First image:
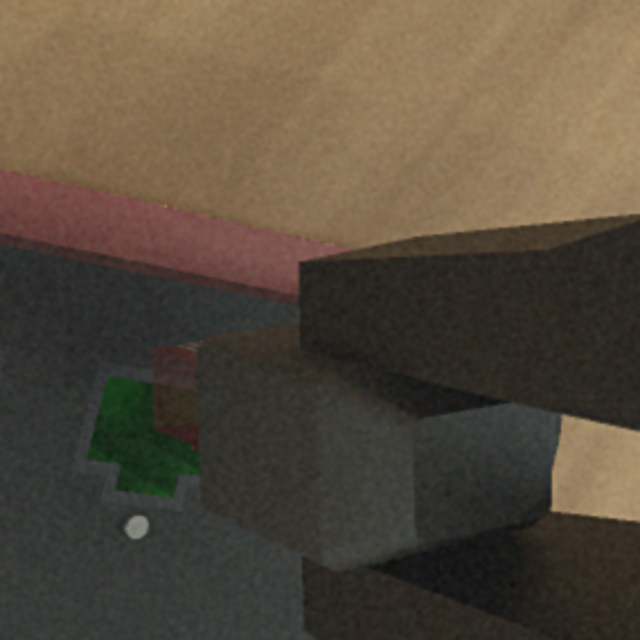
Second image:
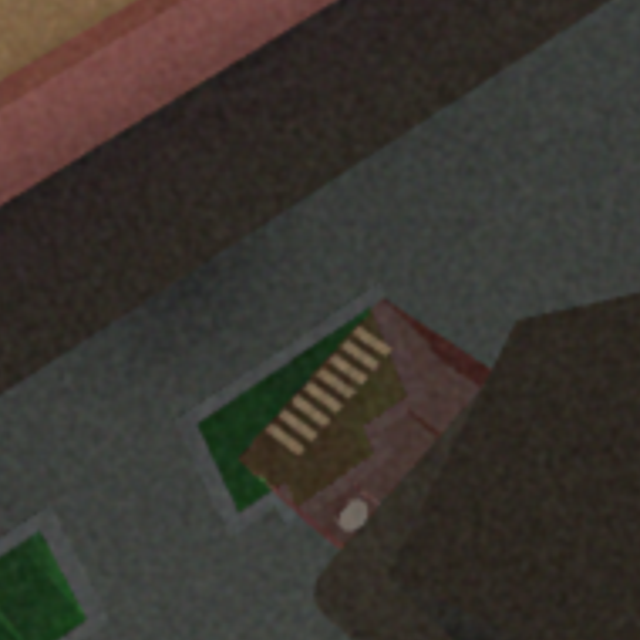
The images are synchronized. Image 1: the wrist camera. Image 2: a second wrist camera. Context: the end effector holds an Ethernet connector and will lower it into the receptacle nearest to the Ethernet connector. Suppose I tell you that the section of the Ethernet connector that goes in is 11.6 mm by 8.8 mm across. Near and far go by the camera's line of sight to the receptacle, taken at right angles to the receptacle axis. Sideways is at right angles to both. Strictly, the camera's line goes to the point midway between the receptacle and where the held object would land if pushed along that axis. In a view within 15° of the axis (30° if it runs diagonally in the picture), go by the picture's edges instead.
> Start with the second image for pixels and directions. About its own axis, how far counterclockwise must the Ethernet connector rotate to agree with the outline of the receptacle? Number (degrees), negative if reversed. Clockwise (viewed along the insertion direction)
-17
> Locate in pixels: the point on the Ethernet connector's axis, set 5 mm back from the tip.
[389, 443]
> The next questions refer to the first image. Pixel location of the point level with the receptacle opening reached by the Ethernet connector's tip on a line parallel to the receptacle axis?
[170, 358]
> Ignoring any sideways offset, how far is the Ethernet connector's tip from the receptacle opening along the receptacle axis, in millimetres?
9.5 mm
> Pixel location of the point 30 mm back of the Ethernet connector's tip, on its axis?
[405, 442]
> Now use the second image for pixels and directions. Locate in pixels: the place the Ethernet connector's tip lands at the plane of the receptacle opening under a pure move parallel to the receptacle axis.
[260, 340]
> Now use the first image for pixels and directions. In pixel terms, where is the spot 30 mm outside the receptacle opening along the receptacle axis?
[319, 514]
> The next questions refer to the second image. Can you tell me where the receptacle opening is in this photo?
[304, 409]
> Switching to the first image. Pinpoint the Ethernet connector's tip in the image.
[215, 378]
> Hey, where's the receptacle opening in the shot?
[160, 427]
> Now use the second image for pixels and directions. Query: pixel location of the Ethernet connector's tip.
[342, 408]
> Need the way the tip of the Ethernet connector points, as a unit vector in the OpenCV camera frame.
[-0.62, -0.25, 0.75]
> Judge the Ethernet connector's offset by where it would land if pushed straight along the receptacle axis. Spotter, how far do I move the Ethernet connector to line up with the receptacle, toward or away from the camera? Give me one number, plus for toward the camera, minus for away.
-5.9 mm
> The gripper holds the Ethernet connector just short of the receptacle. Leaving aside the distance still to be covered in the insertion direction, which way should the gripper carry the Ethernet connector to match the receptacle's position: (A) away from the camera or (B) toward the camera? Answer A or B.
A
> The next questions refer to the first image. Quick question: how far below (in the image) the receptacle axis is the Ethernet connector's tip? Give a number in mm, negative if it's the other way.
-5.6
